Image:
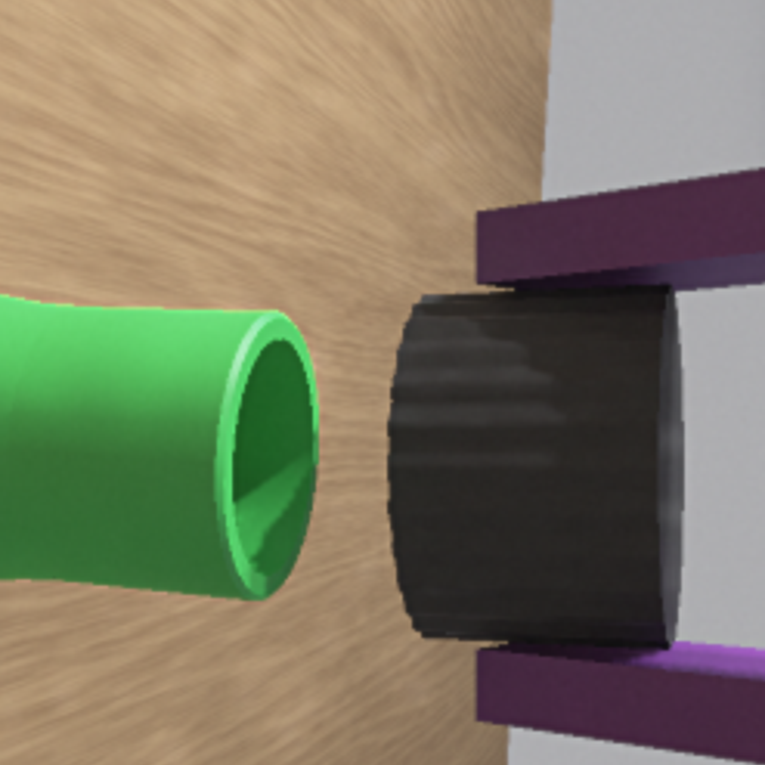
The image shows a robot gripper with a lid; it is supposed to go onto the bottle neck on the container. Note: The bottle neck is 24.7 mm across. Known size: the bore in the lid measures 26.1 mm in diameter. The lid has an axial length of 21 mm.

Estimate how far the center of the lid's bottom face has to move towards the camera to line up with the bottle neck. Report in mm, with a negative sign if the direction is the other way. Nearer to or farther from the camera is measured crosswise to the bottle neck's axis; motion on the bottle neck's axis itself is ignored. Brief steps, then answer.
Leading end at [431, 466], bottle neck at [276, 457]
Gap along the axis ≈ 10.7 mm
Pushed straight on, it lands at [319, 459]
Its miss has a component of 43.7 px away from the camera
Scale that way ≈ 3.58 px/mm
Offset = 43.7 / 3.58 = 12.2 mm
Final answer: 12.2

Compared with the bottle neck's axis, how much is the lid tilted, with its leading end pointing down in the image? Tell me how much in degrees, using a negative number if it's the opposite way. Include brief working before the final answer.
Leading end at [431, 466]
20 mm back along its center line: [660, 466]
If it were straight, that would be at [660, 481]
The difference has a component of 14.8 px up in the image
At about 11.67 px/mm, that's 14.8 / 11.67 = 1.3 mm
Its back end leans asin(1.3 / 20) = 4° that way, so its leading end points down in the image
Final answer: 4
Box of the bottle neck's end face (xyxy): [223, 317, 319, 596]
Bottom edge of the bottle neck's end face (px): [267, 595]
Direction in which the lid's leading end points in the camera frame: [-0.93, 0.00, 0.36]
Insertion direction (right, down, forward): [-0.93, -0.06, 0.35]
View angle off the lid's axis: 77°
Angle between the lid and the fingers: 23°
